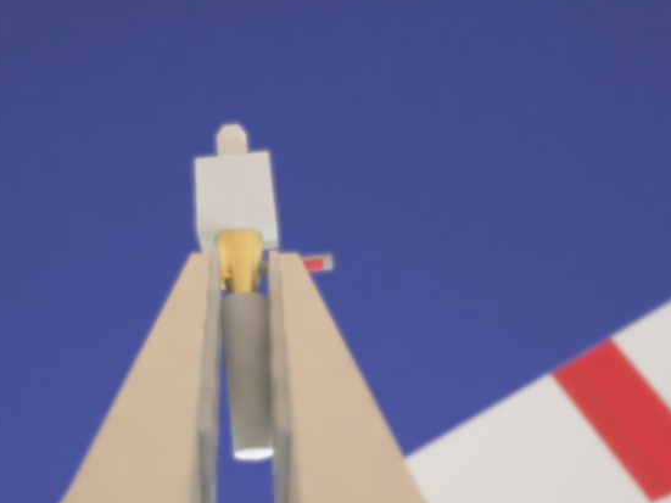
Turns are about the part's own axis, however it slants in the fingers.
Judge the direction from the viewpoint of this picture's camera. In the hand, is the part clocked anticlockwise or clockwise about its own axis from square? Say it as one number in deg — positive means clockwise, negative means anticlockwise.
-5
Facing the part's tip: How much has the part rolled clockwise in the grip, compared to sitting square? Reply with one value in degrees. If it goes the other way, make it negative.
5
